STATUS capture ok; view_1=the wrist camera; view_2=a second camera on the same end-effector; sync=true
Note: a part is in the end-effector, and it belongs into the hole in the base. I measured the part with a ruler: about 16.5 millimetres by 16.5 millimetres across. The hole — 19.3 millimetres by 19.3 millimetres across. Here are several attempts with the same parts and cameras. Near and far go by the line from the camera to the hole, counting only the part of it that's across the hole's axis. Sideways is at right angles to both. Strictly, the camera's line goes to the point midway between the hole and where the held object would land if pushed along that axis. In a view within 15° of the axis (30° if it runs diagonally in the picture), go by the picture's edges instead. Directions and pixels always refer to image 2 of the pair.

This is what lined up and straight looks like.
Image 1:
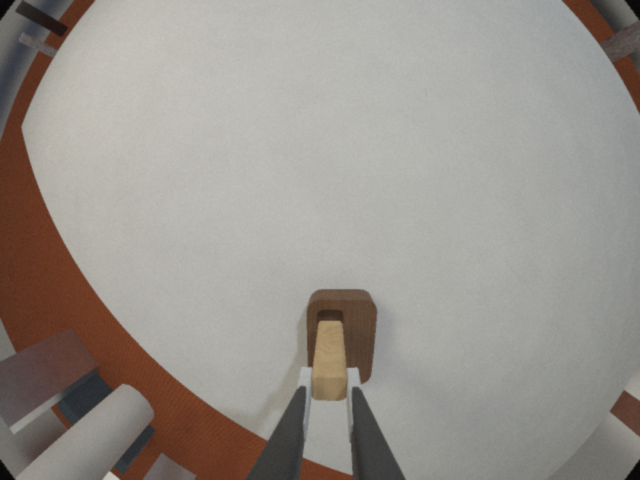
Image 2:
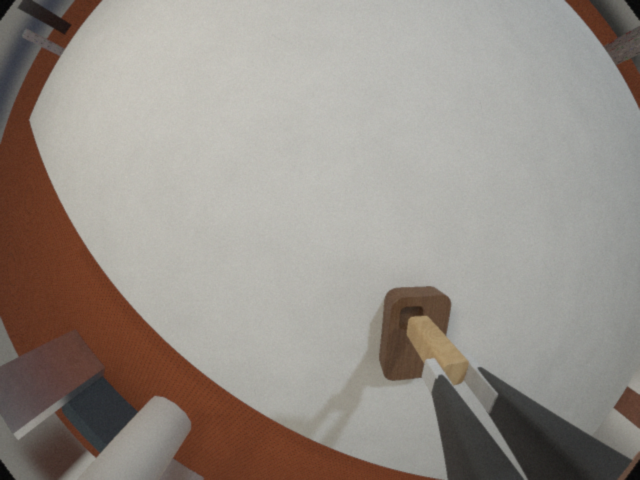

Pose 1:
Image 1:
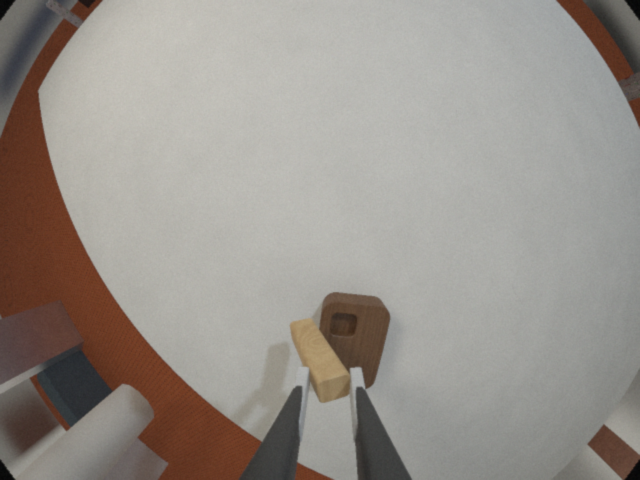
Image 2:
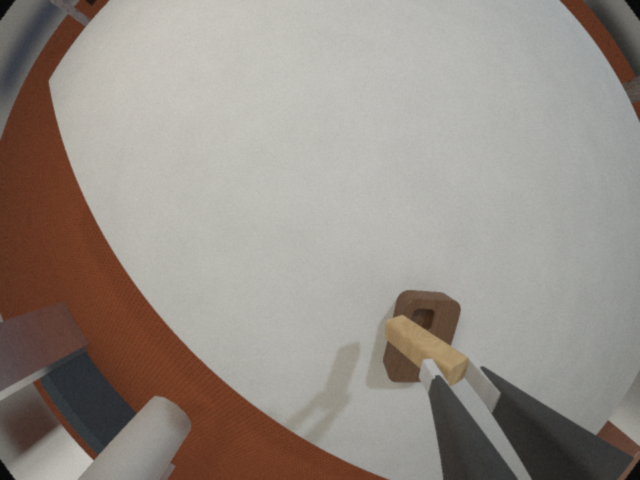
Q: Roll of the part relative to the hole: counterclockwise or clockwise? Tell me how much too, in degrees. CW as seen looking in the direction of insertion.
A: counterclockwise, 13°

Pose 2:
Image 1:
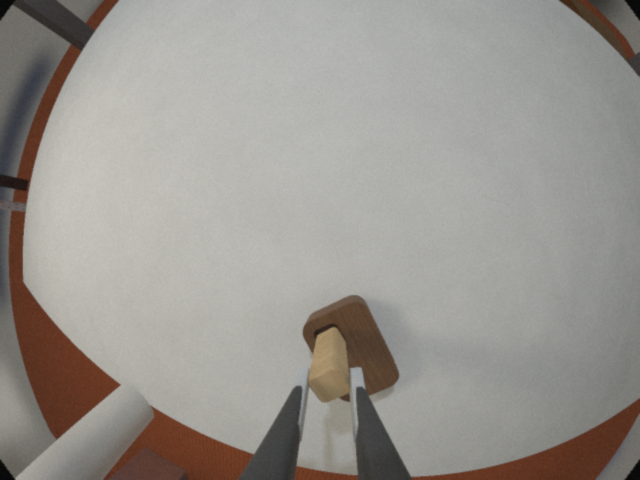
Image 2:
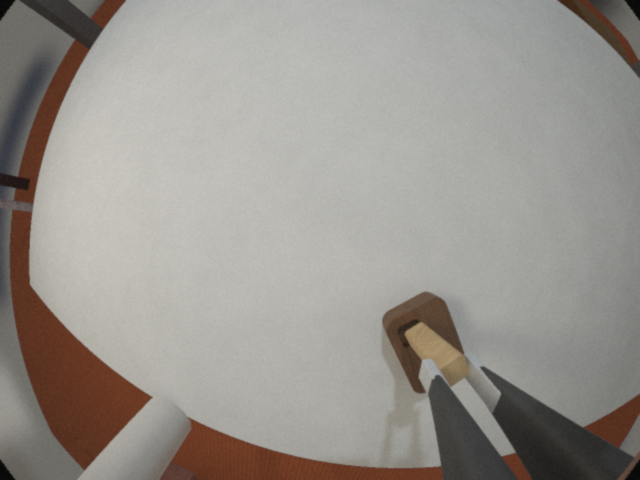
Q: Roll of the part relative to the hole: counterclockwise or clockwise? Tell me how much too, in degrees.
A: counterclockwise, 3°

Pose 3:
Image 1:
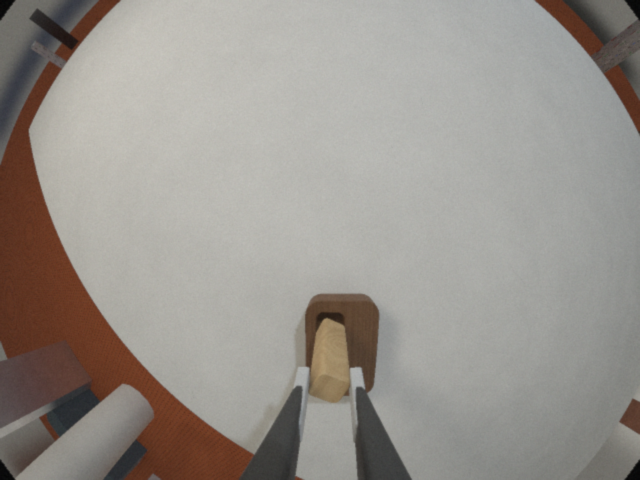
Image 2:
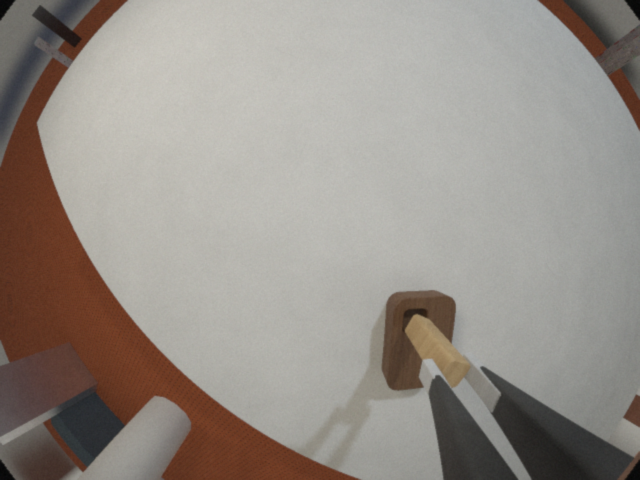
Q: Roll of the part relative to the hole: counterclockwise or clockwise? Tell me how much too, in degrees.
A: clockwise, 25°

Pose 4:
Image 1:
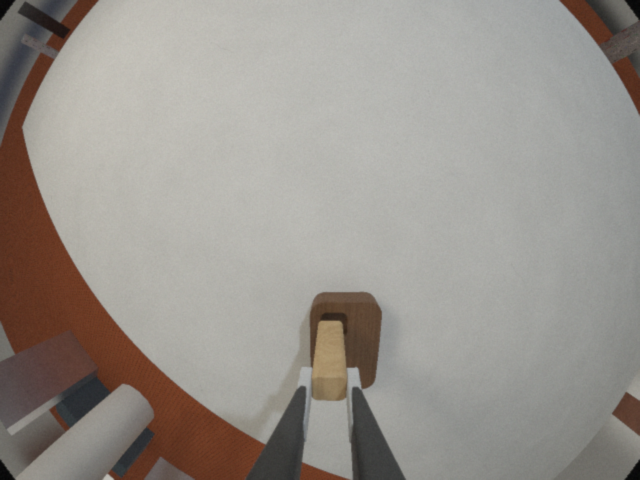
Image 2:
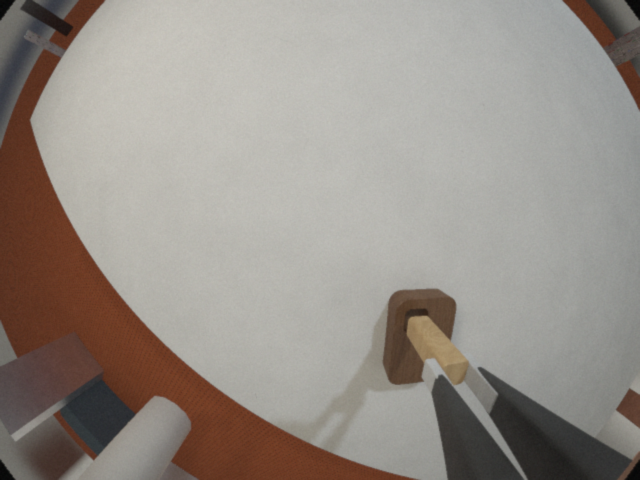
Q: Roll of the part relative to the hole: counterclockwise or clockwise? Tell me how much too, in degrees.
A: 0°
